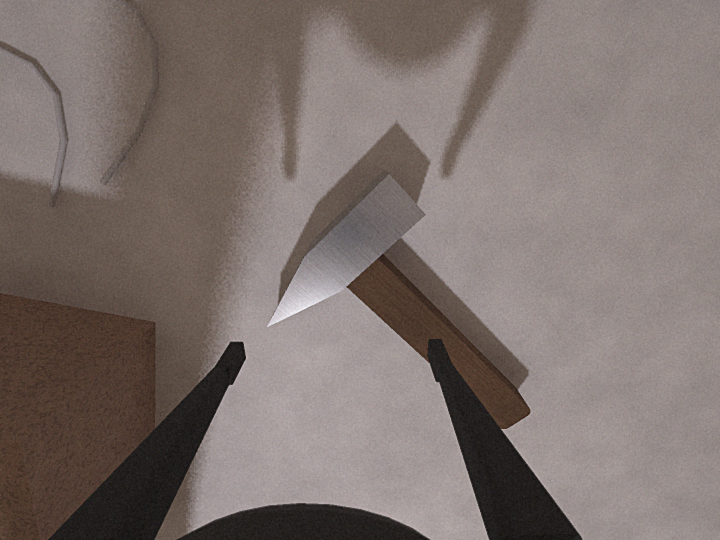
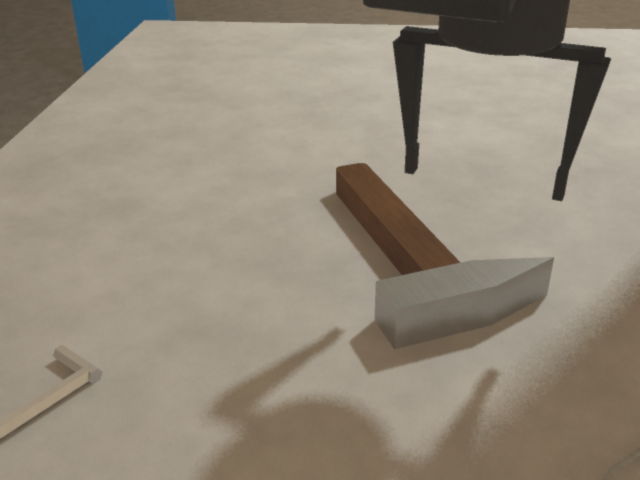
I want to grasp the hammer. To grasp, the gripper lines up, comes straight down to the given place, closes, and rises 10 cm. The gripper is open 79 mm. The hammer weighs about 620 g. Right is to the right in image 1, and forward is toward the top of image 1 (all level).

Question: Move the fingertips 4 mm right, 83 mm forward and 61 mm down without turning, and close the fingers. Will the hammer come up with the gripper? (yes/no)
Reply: no

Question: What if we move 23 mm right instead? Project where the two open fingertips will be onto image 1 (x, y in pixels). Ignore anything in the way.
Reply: (298, 349) and (480, 347)

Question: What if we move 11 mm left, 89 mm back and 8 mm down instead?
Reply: (250, 474) and (392, 472)

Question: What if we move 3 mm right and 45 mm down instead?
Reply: (276, 302) and (416, 300)

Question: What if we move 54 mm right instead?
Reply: (369, 349) and (550, 346)
